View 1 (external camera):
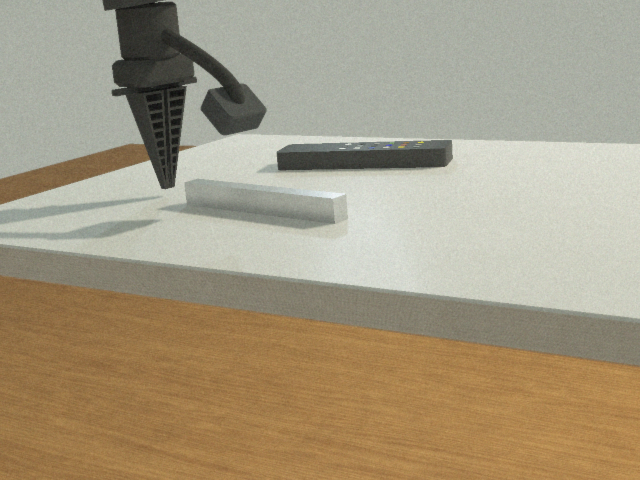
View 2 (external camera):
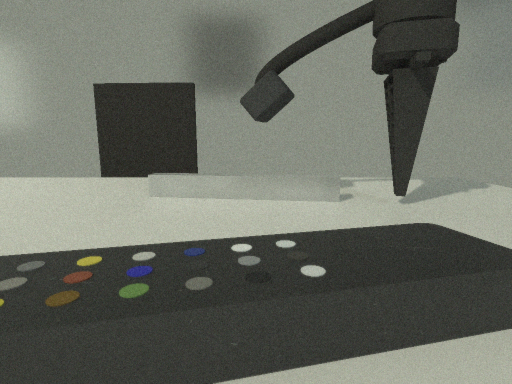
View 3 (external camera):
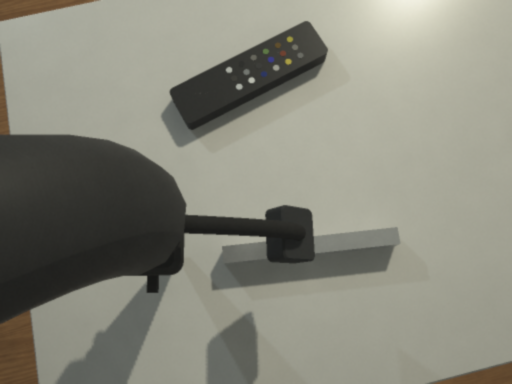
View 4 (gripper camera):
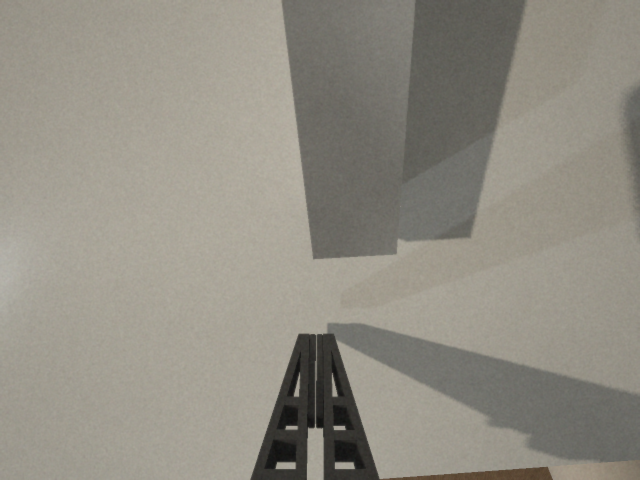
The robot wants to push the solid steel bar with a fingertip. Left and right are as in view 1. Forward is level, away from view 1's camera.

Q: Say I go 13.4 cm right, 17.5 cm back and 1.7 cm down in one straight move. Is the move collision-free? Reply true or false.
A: false
